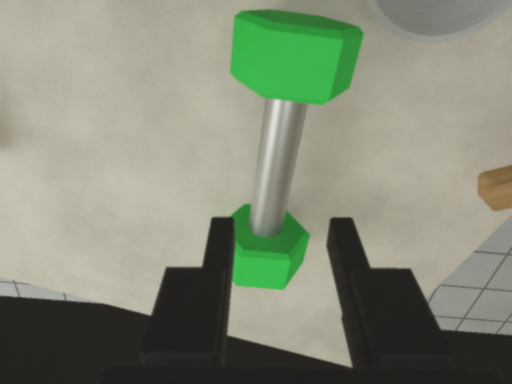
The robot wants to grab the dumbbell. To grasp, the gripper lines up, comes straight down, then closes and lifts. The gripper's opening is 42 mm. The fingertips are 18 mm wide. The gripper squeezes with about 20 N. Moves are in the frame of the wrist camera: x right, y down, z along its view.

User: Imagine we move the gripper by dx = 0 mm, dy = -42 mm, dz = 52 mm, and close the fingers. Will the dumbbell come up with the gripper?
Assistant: No

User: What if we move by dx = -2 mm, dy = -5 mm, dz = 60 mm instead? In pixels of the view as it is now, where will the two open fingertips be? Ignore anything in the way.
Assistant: (237, 211) and (304, 212)

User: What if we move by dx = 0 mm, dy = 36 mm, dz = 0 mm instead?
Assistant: (235, 310) and (327, 311)

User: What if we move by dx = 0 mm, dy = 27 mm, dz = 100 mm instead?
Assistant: (243, 252) and (299, 252)

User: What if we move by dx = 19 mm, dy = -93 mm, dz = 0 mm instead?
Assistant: (276, 26) and (368, 26)
